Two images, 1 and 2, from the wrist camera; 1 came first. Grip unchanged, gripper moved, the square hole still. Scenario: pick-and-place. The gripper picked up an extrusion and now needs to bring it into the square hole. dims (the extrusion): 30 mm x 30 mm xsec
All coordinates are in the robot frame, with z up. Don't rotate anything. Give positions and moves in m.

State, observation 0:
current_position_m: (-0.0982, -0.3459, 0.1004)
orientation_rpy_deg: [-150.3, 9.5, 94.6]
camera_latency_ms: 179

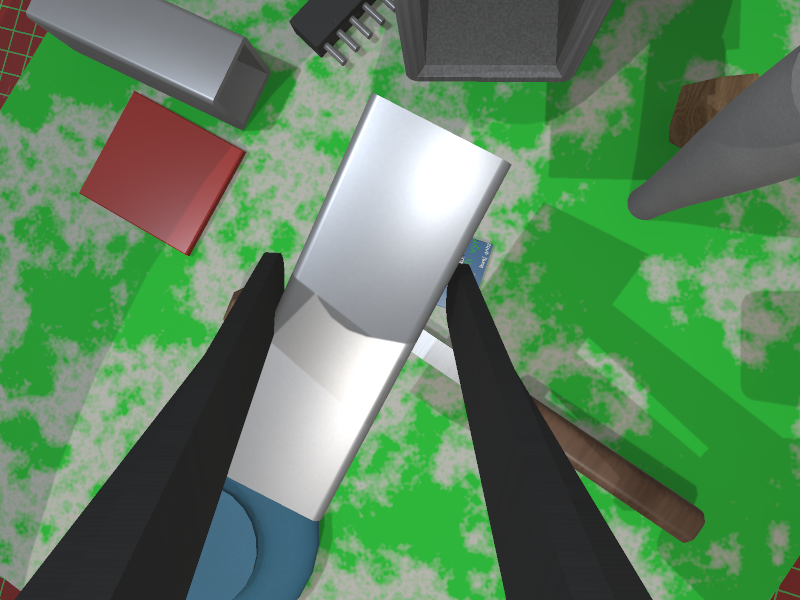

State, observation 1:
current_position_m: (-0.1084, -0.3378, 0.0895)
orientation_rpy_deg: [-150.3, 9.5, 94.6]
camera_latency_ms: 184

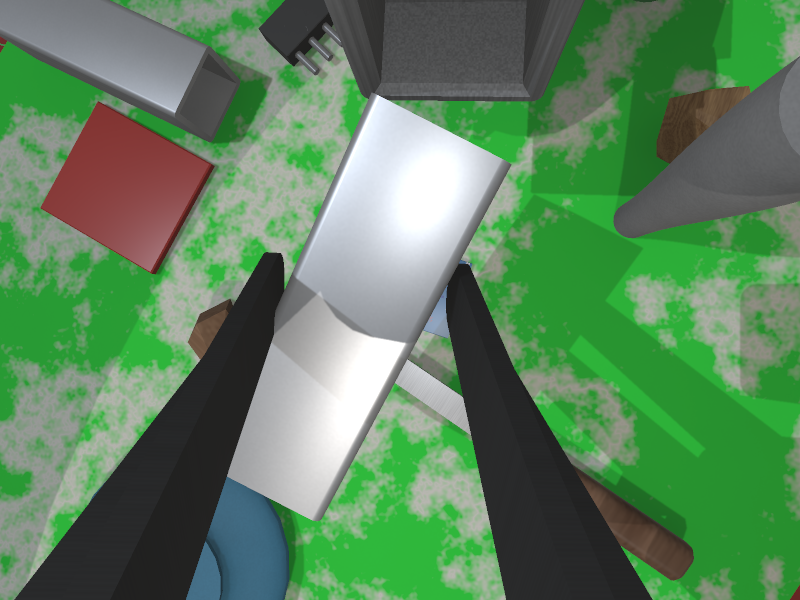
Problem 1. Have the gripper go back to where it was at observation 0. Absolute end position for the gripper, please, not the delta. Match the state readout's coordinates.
(-0.0982, -0.3459, 0.1004)

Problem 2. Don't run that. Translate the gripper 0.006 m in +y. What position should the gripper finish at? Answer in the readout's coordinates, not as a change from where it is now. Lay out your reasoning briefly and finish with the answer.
Now at (-0.1084, -0.3378, 0.0895)
Move by (0.0000, 0.0060, 0.0000)
x: -0.1084 + 0.0000 = -0.1084
y: -0.3378 + 0.0060 = -0.3318
z: 0.0895 + 0.0000 = 0.0895
Final answer: (-0.1084, -0.3318, 0.0895)

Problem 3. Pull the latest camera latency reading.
184 ms
